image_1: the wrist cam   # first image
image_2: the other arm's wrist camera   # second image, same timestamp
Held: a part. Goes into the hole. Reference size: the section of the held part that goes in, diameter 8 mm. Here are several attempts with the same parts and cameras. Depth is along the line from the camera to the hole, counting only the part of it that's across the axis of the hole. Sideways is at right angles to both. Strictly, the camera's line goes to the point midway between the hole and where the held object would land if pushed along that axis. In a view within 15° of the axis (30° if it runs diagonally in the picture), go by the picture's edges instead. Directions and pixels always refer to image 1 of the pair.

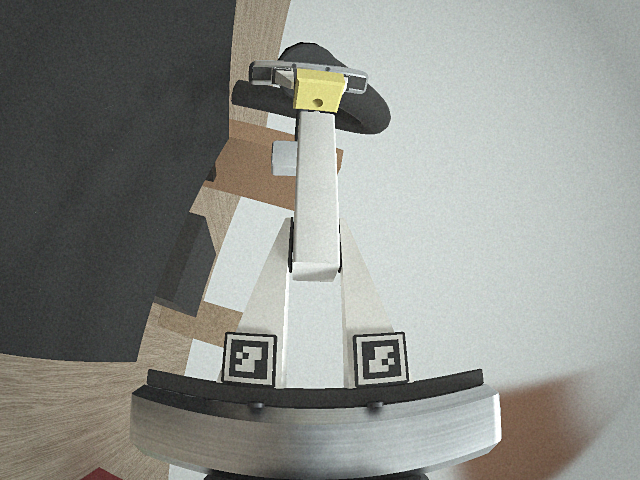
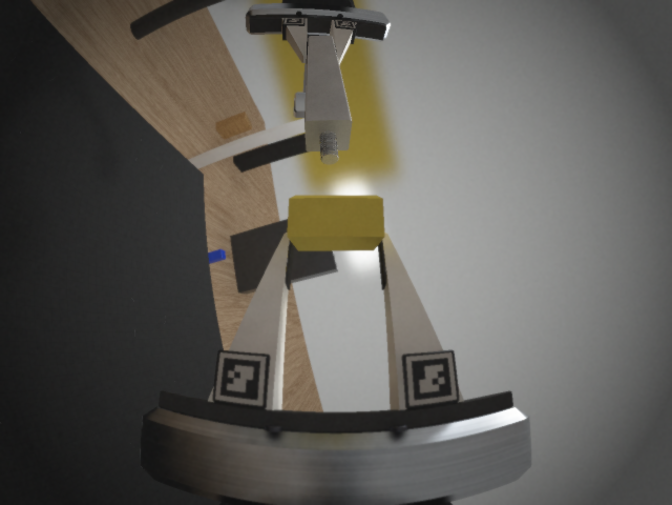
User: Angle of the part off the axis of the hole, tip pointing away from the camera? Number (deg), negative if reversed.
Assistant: +10
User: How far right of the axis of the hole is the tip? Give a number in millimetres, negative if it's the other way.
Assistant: -2
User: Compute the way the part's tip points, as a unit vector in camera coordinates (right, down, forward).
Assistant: [-0.01, -0.84, 0.54]

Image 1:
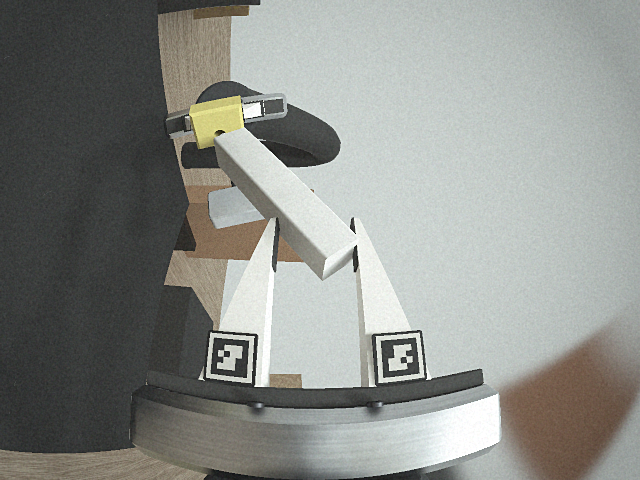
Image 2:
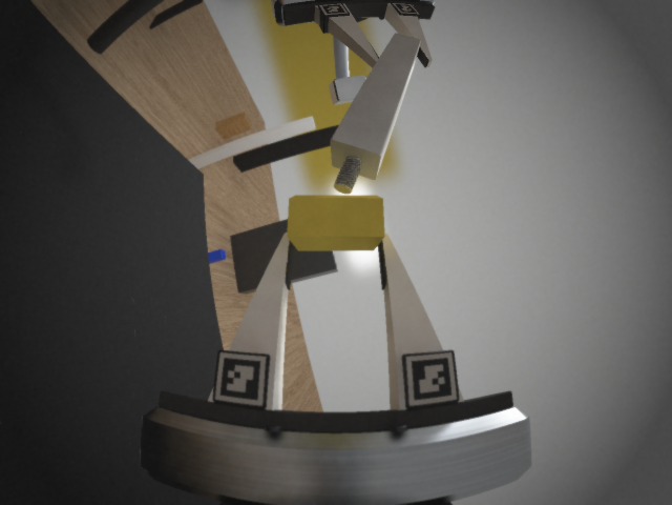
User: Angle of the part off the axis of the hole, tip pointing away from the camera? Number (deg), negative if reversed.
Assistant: +6
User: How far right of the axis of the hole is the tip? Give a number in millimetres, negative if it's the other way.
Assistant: +2
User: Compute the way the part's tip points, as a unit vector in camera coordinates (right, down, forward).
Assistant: [-0.62, -0.65, 0.44]

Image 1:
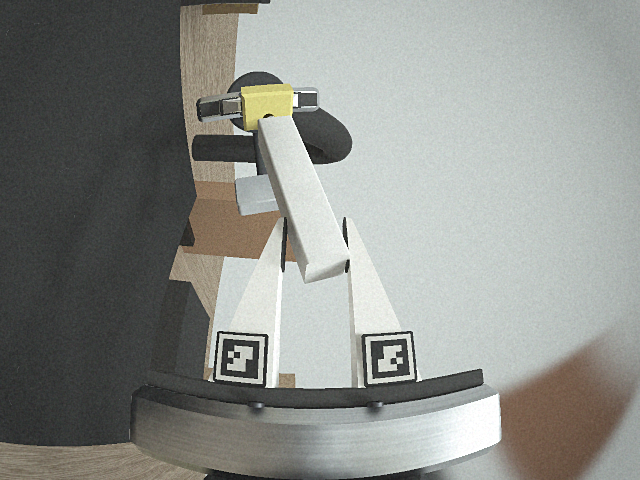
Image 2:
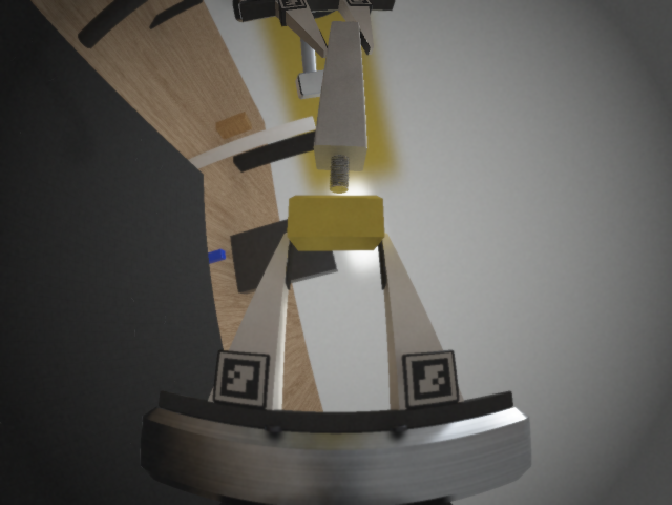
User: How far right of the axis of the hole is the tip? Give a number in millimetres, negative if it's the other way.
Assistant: +1
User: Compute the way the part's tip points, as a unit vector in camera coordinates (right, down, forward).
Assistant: [-0.31, -0.80, 0.51]

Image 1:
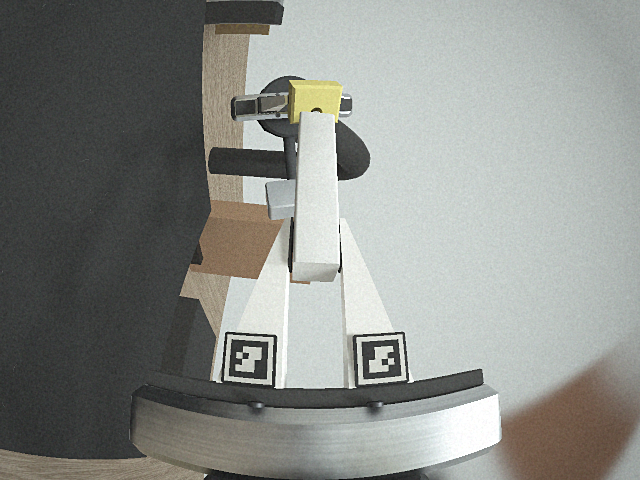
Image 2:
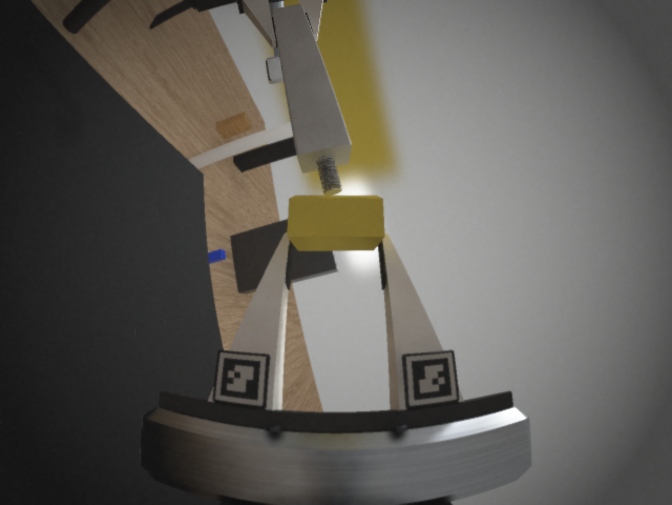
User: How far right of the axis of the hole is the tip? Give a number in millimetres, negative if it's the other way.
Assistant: -2
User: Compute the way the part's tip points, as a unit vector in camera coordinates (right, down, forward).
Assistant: [-0.01, -0.84, 0.54]

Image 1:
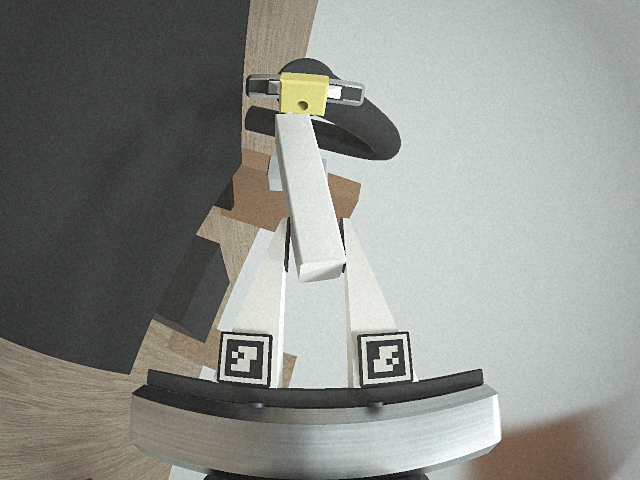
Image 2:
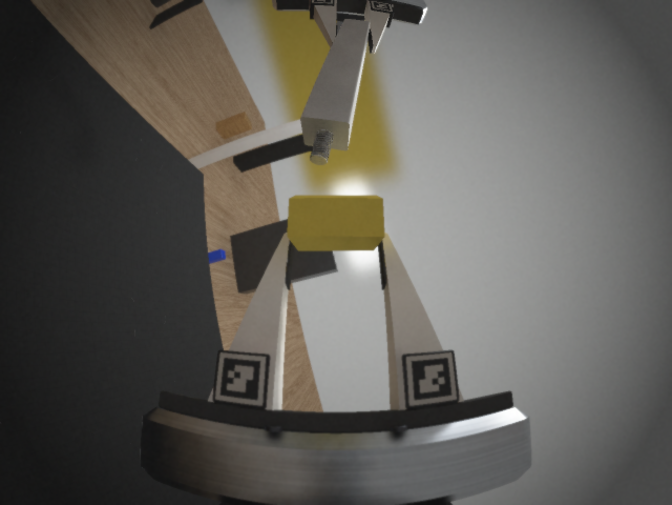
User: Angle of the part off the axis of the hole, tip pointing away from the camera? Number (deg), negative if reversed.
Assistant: +4
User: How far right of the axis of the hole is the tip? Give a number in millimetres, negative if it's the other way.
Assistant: -8
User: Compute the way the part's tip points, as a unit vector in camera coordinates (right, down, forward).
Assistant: [-0.19, -0.83, 0.52]
